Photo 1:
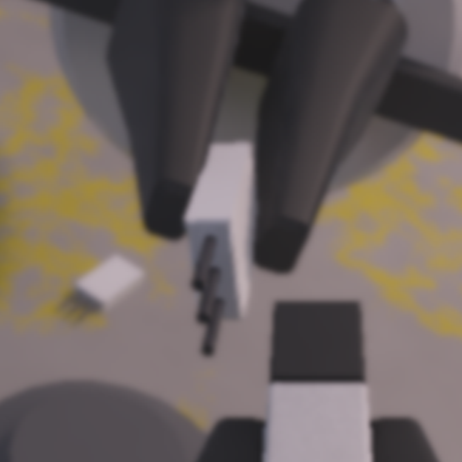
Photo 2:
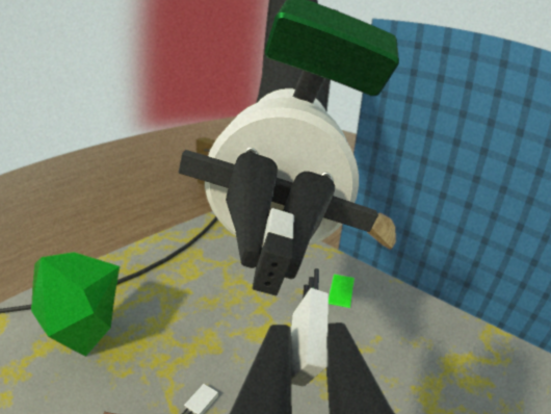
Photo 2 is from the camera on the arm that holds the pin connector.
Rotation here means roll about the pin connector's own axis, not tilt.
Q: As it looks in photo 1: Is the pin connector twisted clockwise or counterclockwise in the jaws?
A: counterclockwise
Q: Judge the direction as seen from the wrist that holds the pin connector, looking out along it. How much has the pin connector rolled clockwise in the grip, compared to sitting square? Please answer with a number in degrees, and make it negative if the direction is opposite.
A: 25
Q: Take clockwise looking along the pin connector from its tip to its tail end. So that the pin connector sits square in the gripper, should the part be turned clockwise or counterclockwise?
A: clockwise
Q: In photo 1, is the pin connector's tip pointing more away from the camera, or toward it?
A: toward
